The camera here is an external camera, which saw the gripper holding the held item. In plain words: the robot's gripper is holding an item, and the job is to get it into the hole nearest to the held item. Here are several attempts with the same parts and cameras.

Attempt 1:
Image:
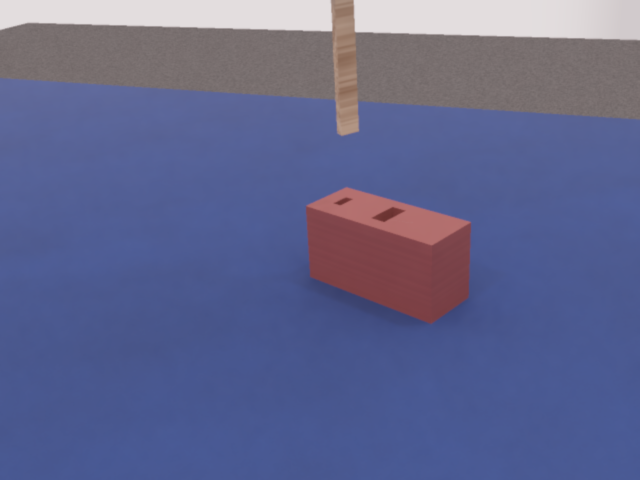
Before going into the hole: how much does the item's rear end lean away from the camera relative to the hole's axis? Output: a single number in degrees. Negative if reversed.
-5

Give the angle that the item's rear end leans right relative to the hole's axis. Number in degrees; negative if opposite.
0

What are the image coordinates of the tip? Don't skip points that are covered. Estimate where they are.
(348, 132)

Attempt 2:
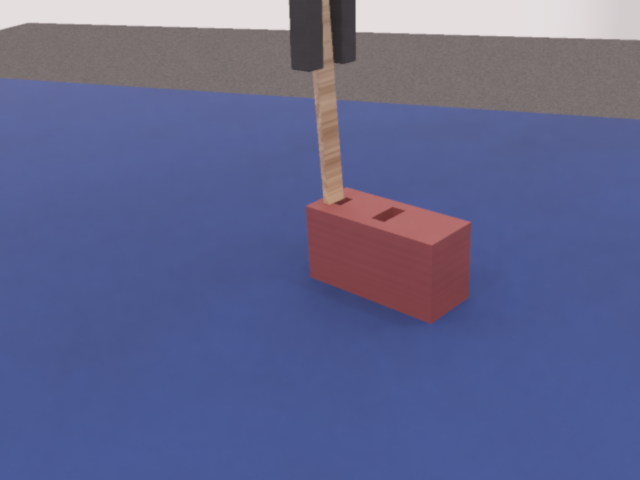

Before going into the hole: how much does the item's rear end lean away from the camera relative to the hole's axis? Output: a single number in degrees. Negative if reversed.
-3

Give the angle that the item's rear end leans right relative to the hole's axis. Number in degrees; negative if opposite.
-2

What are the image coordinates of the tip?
(333, 200)
